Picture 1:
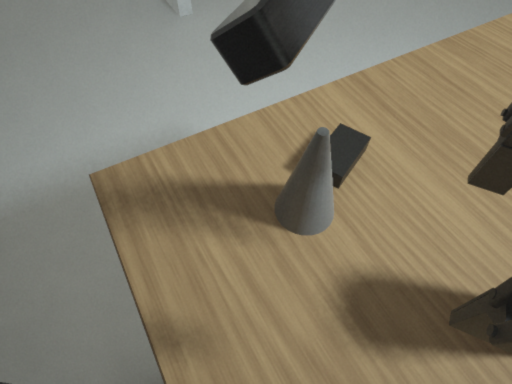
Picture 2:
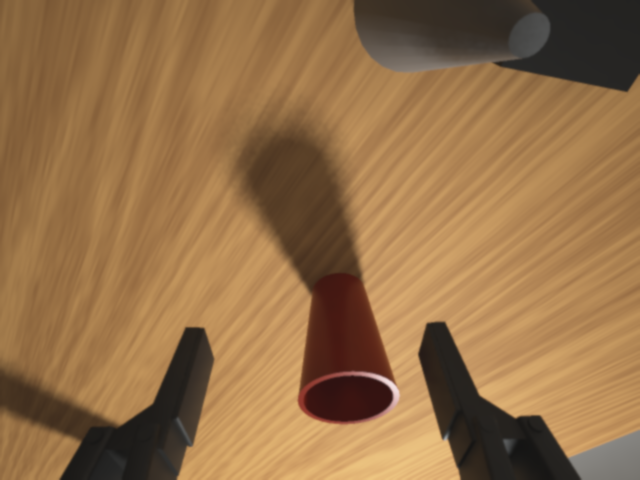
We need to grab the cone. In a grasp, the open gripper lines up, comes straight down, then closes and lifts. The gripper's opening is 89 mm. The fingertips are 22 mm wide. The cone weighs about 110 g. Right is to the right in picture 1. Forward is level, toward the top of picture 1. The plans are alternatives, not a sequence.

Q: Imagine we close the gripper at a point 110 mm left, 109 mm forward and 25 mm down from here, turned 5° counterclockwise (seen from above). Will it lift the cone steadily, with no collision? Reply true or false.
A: false

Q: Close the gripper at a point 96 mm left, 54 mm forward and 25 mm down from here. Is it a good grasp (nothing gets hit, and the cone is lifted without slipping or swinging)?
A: No

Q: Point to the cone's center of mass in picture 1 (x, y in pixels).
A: (308, 191)

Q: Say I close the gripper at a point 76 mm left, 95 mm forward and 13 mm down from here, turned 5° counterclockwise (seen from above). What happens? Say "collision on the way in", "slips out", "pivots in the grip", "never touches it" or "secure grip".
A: secure grip

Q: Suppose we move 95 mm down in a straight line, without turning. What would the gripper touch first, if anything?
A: Nothing

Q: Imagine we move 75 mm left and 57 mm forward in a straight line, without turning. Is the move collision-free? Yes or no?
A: Yes

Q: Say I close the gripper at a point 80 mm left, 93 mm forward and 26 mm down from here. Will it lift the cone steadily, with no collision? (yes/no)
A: yes

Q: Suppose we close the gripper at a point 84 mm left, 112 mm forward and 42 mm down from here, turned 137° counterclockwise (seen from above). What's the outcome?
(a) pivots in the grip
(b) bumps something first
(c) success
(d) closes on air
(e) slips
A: e

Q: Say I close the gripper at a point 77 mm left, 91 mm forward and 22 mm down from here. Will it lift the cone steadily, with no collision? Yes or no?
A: Yes
